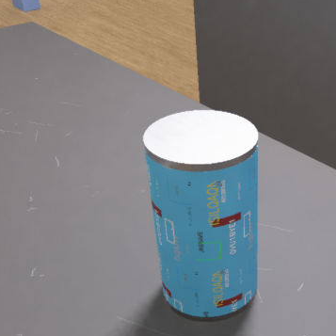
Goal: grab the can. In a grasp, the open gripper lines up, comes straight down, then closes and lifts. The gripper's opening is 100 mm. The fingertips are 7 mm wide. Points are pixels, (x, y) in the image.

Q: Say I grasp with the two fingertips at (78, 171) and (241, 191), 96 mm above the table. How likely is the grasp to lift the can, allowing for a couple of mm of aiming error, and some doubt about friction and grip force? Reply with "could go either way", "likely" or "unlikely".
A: unlikely
